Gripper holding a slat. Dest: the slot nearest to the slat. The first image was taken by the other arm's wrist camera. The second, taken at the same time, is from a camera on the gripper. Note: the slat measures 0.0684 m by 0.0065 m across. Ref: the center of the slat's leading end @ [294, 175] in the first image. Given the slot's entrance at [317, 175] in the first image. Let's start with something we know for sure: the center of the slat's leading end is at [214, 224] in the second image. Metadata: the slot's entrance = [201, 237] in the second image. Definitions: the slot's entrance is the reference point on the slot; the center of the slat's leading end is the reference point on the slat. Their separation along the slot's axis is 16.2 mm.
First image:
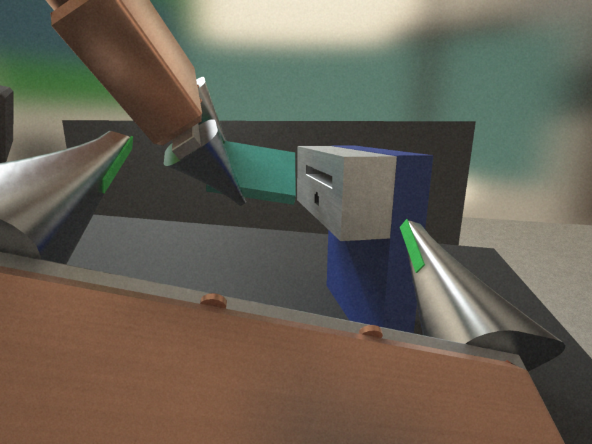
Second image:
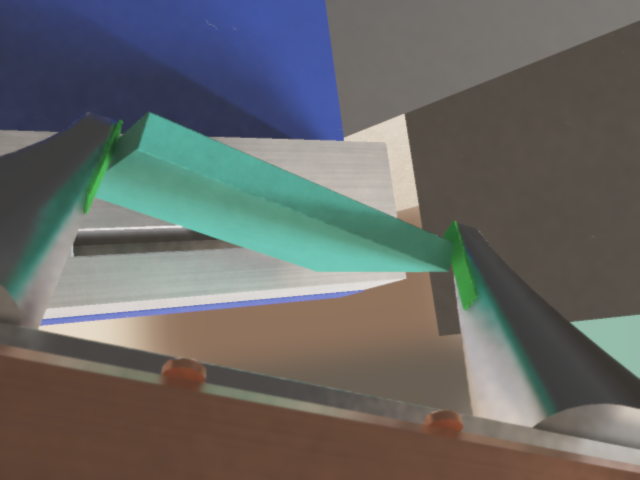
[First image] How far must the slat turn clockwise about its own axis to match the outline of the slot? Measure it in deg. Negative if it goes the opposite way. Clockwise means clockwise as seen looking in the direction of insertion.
-19
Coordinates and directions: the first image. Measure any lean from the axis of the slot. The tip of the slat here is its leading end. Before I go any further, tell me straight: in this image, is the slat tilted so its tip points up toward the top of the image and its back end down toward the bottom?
No
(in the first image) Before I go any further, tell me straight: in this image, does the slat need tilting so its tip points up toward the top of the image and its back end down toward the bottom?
Yes
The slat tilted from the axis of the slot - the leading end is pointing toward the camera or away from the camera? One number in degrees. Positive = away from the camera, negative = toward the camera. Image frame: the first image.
-7
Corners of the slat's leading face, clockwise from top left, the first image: [295, 152], [295, 195], [294, 204], [293, 160]
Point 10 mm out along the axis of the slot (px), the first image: [303, 175]
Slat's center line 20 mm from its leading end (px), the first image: [265, 171]
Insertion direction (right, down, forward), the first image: [0.98, -0.04, 0.20]
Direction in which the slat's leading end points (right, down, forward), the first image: [0.98, 0.14, 0.10]
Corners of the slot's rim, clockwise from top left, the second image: [72, 230], [309, 222], [311, 243], [73, 256]
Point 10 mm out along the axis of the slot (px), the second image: [209, 230]
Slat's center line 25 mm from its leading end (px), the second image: [255, 216]
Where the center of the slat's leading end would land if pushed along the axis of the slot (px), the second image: [201, 237]
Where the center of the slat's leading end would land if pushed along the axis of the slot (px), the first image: [317, 175]
